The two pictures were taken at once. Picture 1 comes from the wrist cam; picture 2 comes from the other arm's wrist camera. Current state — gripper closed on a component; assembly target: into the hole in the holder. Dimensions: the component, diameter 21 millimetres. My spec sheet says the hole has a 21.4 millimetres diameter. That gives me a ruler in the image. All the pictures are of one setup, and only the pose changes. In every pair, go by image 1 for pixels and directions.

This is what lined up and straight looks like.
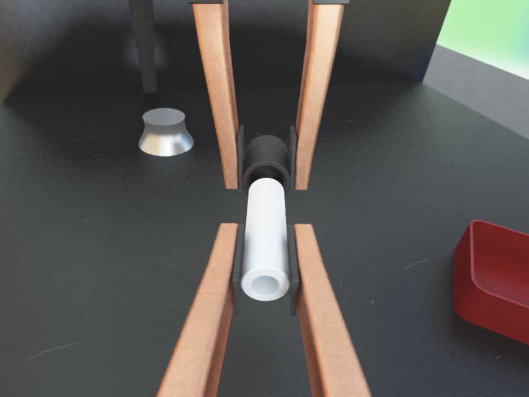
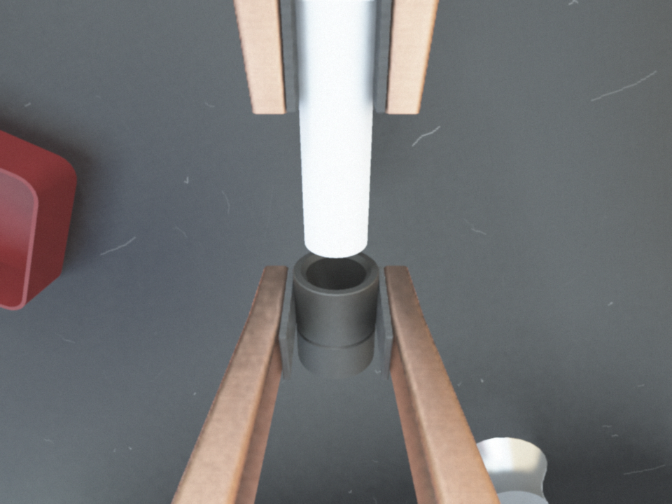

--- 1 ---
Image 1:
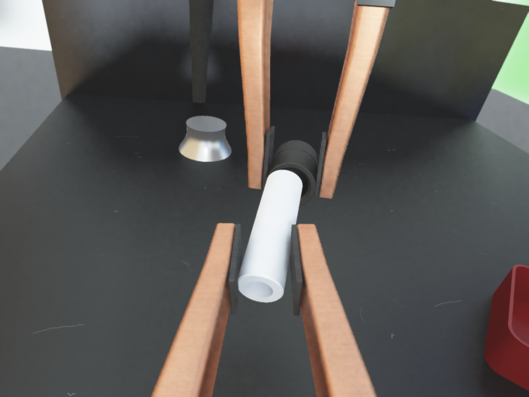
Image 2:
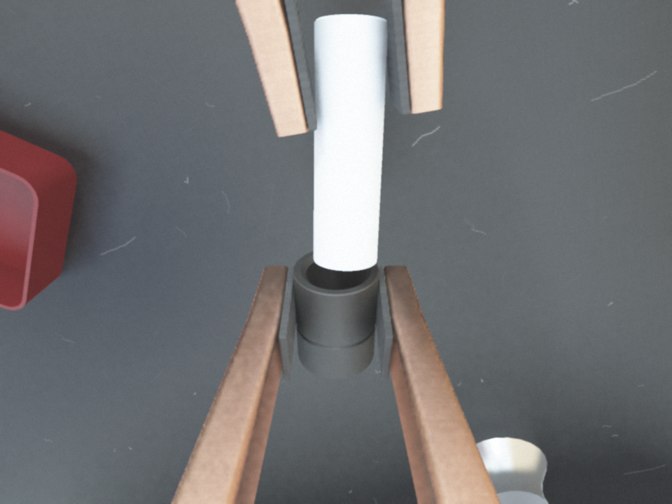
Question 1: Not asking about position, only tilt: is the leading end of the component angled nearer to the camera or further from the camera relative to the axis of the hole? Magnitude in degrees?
Nearer, 12.9 deg
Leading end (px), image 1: (284, 184)
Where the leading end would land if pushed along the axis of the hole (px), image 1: (285, 179)
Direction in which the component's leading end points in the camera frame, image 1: [0.19, -0.66, 0.72]
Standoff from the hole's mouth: 6.9 mm
